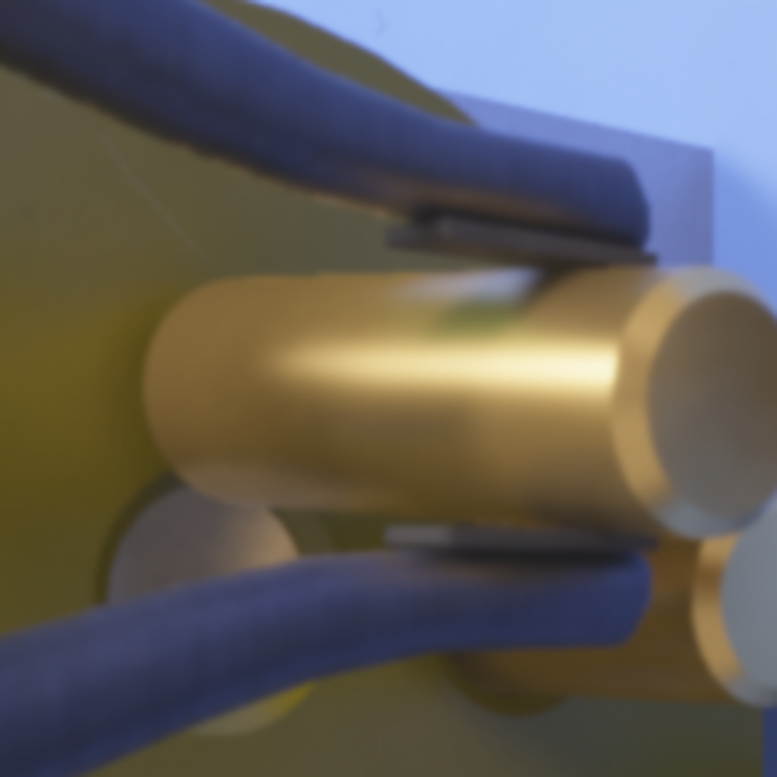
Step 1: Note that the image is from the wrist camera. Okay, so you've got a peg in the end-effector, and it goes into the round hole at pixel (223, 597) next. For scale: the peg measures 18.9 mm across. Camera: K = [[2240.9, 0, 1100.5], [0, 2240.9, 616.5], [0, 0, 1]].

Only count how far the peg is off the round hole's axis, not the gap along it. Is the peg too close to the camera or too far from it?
Too far
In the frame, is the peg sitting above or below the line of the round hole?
Above
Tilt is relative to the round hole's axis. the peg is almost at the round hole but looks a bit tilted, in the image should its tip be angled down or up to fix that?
its tip should be angled down.
